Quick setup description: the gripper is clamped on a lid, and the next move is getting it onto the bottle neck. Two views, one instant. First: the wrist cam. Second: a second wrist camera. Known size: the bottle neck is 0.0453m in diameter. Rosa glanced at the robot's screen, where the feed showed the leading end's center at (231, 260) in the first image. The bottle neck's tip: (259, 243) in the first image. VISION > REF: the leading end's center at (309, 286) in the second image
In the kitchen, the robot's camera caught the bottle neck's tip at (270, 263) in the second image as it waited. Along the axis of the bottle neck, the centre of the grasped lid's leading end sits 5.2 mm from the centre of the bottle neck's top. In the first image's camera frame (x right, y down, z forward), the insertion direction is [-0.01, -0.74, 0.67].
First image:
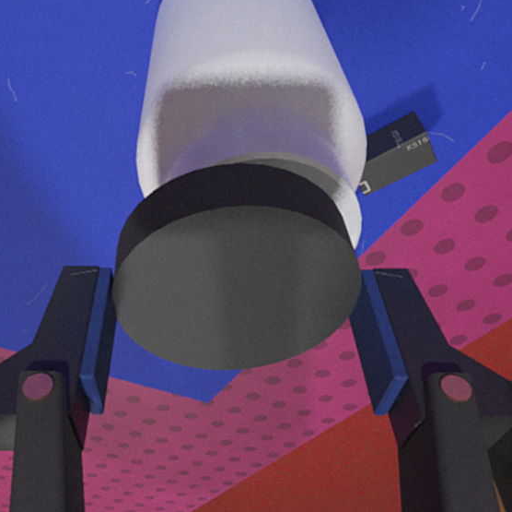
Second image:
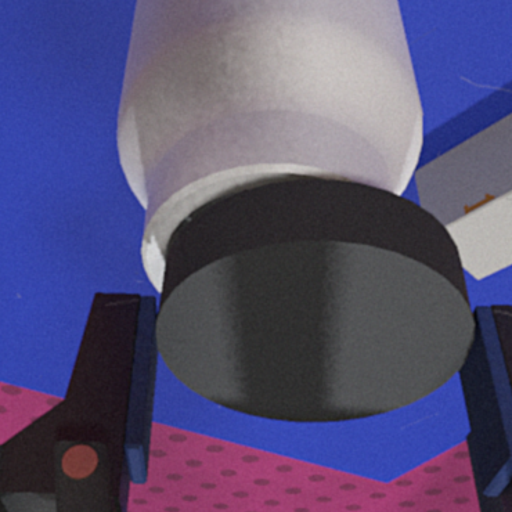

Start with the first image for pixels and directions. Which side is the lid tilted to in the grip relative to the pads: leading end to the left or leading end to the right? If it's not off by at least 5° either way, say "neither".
neither
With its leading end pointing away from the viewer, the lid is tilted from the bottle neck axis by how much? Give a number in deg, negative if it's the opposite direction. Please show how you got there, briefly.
Leading end at (231, 260)
10 mm back along its center line: (235, 294)
If it were straight, that would be at (233, 293)
The difference has a component of 0.9 px away from the viewer
At about 3.29 px/mm, that's 0.9 / 3.29 = 0.3 mm
Its back end leans asin(0.3 / 10) = 2° that way, so its leading end points toward the viewer
Final answer: -2
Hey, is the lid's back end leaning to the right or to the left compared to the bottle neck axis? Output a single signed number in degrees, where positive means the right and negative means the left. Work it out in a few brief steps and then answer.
Leading end at (231, 260)
10 mm back along its center line: (235, 294)
If it were straight, that would be at (233, 293)
The difference has a component of 1.6 px to the right
At about 4.87 px/mm, that's 1.6 / 4.87 = 0.3 mm
Its back end leans asin(0.3 / 10) = 2° that way, so its leading end points to the left
Final answer: 2
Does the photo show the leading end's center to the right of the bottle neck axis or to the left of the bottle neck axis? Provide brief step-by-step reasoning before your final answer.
Leading end at (231, 260), bottle neck at (259, 243)
Gap along the axis ≈ 5.2 mm
Pushed straight on, it lands at (230, 244)
Its miss has a component of 28.6 px to the left
Scale that way ≈ 4.45 px/mm
Offset = 28.6 / 4.45 = 6.4 mm
Final answer: left
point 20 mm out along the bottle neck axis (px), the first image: (267, 310)
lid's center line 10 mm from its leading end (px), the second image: (310, 334)
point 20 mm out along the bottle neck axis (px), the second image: (273, 360)
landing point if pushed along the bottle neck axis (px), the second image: (307, 262)
